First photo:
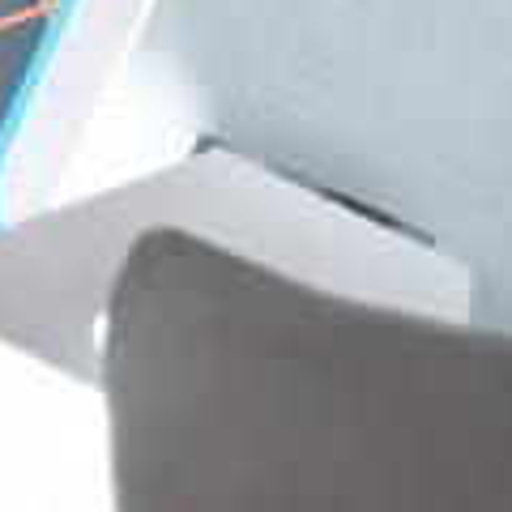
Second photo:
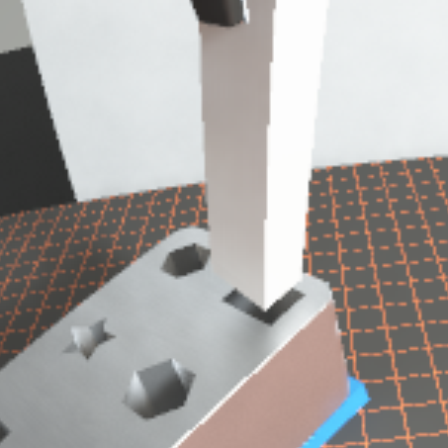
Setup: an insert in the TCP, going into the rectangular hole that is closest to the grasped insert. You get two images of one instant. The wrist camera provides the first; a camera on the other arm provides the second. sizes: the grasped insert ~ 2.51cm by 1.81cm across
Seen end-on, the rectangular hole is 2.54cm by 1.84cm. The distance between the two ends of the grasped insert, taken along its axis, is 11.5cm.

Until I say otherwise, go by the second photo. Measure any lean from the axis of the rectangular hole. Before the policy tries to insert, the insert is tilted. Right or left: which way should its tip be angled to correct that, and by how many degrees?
Right, 10 degrees
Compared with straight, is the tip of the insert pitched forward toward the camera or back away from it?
The tip is pitched back away from the camera.
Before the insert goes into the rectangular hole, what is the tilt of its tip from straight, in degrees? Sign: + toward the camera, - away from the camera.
-14°
